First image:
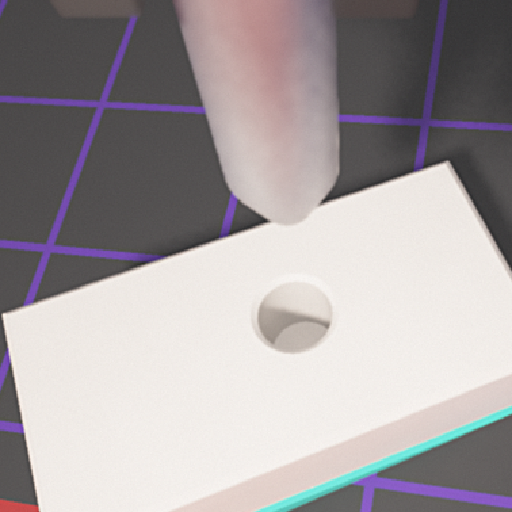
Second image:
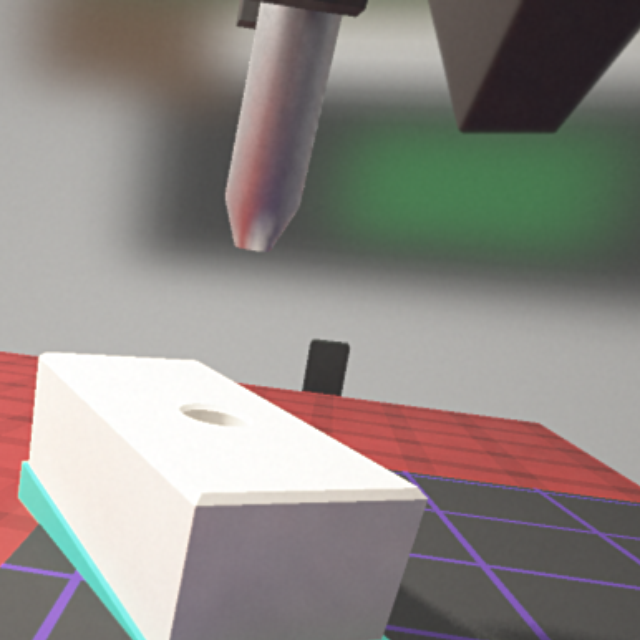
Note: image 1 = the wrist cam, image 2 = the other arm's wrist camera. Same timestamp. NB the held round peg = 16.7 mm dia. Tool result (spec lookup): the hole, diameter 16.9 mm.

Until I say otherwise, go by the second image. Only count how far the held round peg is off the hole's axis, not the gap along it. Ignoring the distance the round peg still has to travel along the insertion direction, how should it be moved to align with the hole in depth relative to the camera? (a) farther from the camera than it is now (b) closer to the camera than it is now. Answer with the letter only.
a
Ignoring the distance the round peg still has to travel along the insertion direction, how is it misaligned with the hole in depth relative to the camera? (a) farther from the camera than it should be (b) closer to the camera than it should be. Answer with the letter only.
b
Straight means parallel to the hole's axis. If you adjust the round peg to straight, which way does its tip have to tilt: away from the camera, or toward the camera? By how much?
Toward the camera, 2 degrees
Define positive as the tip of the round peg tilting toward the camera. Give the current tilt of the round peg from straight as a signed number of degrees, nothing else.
-2
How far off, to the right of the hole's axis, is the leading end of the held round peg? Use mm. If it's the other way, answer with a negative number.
0.8
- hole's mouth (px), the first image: (294, 312)
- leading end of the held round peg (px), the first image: (287, 204)
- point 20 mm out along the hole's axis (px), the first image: (282, 269)
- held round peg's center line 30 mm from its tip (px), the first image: (264, 55)
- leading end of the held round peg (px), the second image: (252, 248)
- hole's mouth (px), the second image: (216, 414)
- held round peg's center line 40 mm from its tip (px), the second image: (293, 47)
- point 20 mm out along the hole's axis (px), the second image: (231, 336)
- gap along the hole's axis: 41.0 mm
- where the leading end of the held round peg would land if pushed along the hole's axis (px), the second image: (218, 418)
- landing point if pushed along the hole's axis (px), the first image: (310, 311)
